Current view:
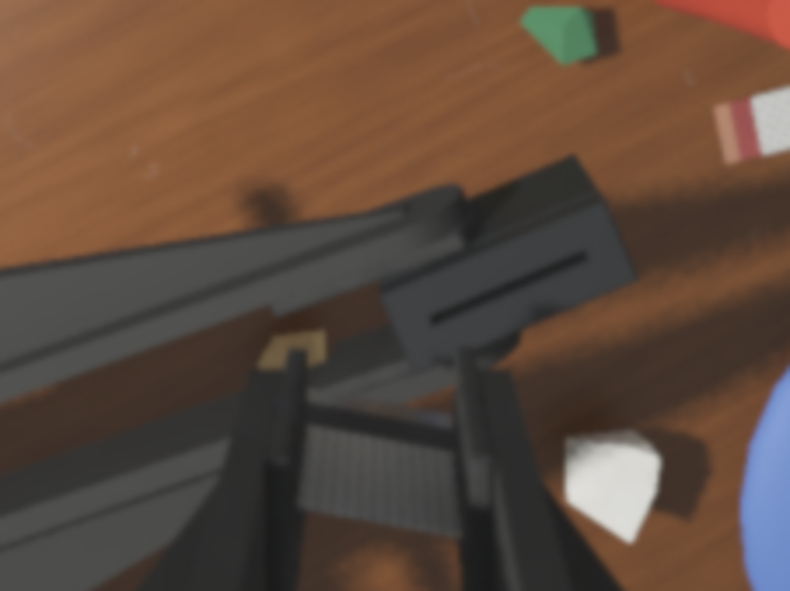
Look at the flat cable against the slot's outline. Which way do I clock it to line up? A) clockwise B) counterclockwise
B
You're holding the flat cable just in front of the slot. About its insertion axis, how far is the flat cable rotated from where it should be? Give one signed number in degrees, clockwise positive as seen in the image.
+34.1°
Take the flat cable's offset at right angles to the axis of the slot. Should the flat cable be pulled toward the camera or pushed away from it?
pulled
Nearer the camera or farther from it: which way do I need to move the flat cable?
Nearer the camera.
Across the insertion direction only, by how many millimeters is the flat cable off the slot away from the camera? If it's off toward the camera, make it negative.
+4.5 mm
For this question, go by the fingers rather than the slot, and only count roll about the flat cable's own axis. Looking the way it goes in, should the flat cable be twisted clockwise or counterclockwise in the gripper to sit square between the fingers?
It should be twisted counterclockwise in the gripper.
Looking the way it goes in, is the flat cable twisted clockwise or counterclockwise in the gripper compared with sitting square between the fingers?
It's twisted clockwise in the gripper.
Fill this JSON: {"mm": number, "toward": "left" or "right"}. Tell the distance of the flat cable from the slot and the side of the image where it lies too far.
{"mm": 17.2, "toward": "left"}
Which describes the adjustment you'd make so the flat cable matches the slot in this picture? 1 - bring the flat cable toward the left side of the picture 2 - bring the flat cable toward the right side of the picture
2
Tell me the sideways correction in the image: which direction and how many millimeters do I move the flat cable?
Right, 17.2 mm
